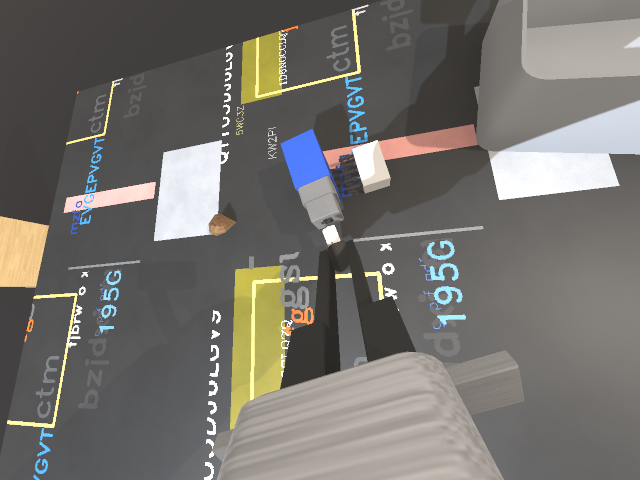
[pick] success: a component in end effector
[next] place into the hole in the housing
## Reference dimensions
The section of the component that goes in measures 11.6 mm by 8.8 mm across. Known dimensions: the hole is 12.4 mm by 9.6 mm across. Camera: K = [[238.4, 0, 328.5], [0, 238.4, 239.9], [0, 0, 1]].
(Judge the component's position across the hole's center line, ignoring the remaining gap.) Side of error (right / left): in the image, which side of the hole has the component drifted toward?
Left
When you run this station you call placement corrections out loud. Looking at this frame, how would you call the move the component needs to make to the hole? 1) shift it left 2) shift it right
2
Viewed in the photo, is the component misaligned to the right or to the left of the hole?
Left
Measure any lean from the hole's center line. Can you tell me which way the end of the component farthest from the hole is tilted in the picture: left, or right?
Right
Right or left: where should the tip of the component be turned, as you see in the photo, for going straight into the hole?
right
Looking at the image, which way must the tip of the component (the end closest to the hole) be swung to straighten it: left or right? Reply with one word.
right
